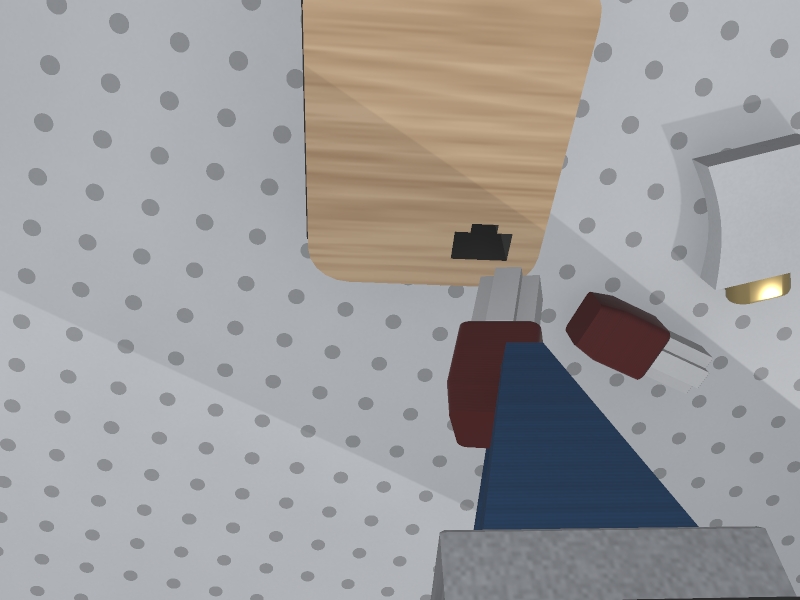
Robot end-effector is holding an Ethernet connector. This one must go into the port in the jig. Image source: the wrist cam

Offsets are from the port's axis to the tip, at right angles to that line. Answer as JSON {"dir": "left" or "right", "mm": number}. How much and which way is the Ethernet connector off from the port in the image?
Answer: {"dir": "right", "mm": 4.5}

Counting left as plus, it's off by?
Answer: -4.5 mm

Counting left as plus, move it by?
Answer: 4.5 mm

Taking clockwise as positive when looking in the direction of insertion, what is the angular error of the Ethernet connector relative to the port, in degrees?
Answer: -17°

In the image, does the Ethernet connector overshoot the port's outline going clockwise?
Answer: No.

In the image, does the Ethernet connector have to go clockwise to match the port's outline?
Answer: Yes.

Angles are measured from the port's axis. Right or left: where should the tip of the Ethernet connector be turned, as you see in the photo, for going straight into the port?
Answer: left

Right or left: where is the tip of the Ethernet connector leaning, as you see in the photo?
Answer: right

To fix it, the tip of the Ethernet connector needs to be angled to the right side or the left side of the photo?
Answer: It needs to be angled to the left side.

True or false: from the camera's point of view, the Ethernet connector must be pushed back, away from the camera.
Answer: False
